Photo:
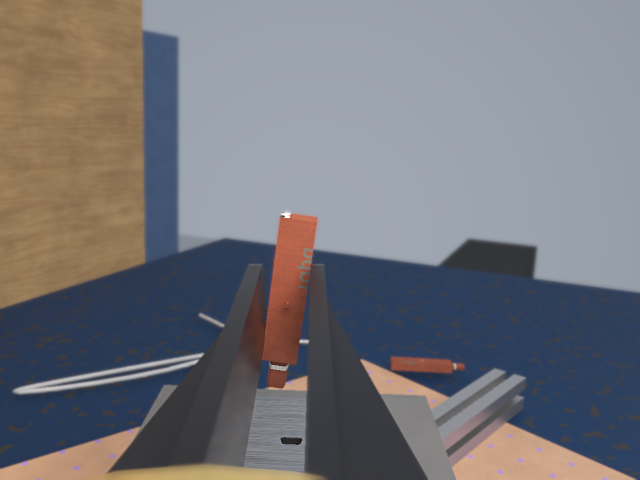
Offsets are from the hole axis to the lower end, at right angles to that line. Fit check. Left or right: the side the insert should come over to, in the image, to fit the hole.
Right
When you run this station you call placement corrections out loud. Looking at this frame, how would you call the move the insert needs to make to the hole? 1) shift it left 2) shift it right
2
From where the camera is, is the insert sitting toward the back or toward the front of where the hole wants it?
front
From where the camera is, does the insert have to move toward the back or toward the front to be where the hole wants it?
back
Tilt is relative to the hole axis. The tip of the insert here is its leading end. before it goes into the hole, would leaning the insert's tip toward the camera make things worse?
no
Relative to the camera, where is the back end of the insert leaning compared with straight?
Toward the camera
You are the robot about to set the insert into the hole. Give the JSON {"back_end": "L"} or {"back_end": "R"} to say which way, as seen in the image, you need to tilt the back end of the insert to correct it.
{"back_end": "L"}
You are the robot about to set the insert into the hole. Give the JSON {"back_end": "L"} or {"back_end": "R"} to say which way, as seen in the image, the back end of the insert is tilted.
{"back_end": "R"}
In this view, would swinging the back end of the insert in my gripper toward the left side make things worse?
No
